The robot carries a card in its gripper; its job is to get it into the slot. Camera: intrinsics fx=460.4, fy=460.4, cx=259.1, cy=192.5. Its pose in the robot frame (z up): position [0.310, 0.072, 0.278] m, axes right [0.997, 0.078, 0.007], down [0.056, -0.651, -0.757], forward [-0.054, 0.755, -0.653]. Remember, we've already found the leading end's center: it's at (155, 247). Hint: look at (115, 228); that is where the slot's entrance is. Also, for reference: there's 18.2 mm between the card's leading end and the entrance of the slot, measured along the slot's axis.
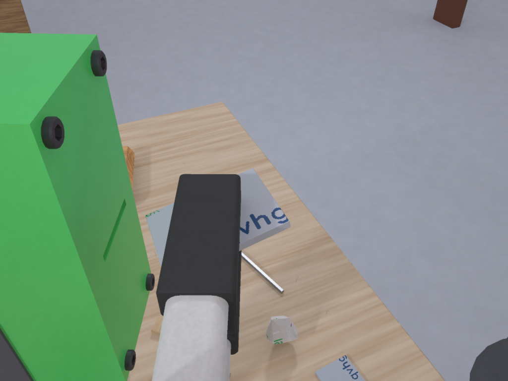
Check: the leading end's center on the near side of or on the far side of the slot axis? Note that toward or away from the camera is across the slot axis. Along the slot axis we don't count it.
Near side

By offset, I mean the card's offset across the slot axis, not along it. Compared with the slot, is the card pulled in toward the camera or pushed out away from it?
Pulled in

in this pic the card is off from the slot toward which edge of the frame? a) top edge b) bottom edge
b

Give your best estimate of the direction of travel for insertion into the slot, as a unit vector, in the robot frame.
[-1.00, -0.05, 0.00]

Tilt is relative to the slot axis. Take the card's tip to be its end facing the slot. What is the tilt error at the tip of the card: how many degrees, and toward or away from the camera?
7° toward the camera

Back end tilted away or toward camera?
away

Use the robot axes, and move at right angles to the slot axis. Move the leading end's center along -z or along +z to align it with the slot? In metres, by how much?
0.014 m -z

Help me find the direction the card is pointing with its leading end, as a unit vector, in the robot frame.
[-0.87, -0.44, -0.22]

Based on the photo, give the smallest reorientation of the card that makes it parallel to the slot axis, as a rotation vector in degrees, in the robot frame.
[-1, 13, -24]

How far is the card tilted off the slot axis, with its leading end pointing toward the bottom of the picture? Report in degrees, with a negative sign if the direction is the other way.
26

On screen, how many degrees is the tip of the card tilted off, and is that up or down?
26°, down
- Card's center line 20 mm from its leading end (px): (228, 214)
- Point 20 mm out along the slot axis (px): (181, 230)
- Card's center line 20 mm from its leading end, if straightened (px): (235, 249)
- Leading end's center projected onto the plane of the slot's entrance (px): (83, 245)
